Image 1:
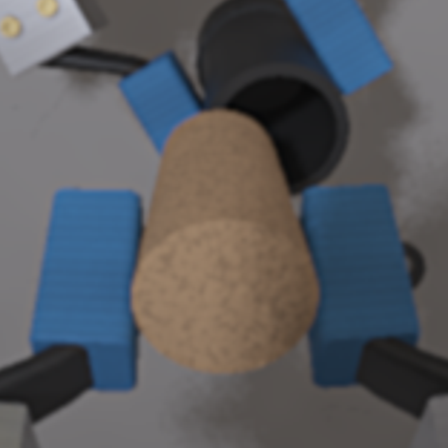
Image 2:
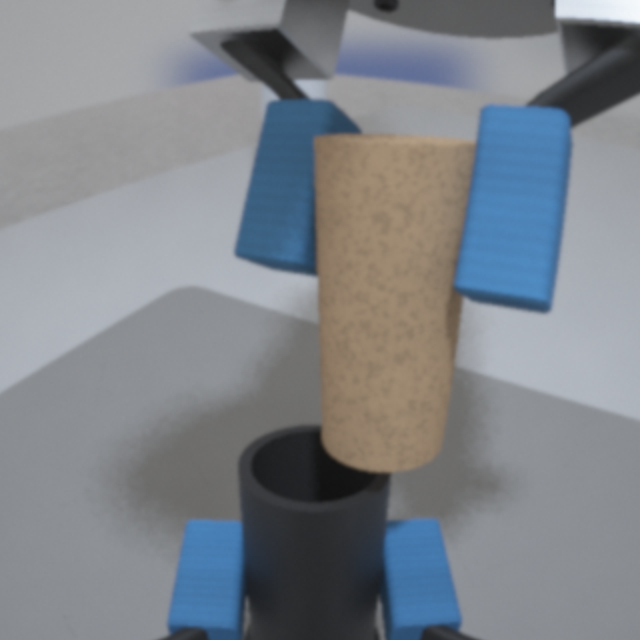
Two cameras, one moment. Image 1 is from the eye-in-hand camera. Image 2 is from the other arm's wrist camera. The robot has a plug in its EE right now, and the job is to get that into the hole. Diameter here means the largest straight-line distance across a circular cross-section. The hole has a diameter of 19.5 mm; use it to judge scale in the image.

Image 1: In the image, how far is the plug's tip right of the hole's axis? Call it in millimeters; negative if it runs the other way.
-10

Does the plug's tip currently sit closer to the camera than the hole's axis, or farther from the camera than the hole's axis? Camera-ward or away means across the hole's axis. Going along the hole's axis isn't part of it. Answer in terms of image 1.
Farther

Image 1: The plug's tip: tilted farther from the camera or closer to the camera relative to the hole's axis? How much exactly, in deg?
0 deg
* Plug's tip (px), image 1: x=218, y=163
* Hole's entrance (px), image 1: x=277, y=132
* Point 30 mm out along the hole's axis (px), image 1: x=297, y=209
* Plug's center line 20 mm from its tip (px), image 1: x=220, y=217
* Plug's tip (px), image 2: x=382, y=437
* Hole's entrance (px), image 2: x=314, y=463
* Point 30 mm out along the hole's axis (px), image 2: x=316, y=274
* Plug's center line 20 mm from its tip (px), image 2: x=390, y=307
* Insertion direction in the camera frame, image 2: [0.00, 0.96, 0.29]
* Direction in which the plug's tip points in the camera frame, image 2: [0.00, 0.96, 0.29]
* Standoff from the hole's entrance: 6 mm
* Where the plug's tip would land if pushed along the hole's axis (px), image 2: x=379, y=471
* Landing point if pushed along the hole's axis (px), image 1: x=217, y=149
